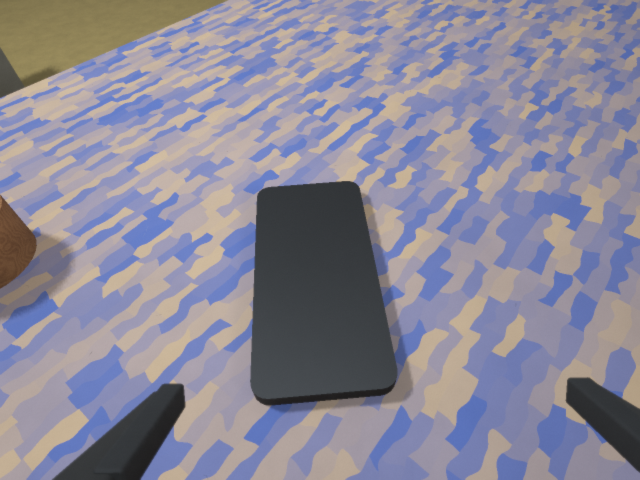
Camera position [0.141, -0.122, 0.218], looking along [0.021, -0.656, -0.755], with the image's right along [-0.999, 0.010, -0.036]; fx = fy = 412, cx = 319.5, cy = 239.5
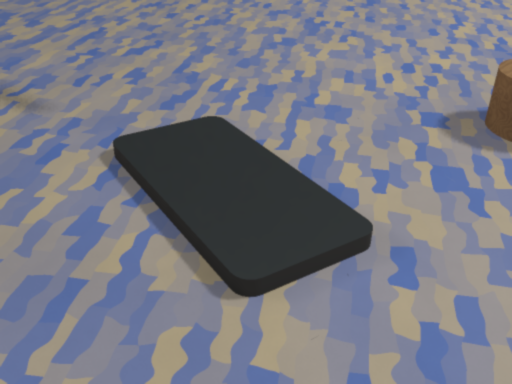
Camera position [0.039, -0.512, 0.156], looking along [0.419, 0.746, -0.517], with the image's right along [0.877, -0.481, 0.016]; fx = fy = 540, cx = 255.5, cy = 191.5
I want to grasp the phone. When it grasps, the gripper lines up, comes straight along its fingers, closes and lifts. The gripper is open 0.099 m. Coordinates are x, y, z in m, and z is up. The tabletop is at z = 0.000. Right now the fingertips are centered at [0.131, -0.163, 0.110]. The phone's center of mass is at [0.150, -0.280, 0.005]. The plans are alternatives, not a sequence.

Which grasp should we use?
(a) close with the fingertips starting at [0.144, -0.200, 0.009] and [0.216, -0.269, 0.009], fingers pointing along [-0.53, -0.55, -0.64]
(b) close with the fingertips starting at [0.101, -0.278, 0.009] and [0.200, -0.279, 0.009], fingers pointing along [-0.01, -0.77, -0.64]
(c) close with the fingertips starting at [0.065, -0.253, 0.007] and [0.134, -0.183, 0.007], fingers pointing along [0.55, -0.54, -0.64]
(b)

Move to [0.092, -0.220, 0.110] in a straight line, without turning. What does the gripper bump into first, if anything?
Nothing

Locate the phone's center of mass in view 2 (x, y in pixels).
[226, 185]

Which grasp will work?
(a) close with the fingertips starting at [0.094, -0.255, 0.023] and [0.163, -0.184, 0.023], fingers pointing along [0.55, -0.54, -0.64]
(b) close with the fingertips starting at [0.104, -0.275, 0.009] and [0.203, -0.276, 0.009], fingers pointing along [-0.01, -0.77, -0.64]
(b)

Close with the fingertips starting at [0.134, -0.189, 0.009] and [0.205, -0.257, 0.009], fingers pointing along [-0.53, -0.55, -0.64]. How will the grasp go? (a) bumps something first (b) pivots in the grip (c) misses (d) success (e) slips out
e

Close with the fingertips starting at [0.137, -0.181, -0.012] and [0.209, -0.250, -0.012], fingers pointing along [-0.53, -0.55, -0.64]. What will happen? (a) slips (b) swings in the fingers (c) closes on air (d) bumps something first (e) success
d
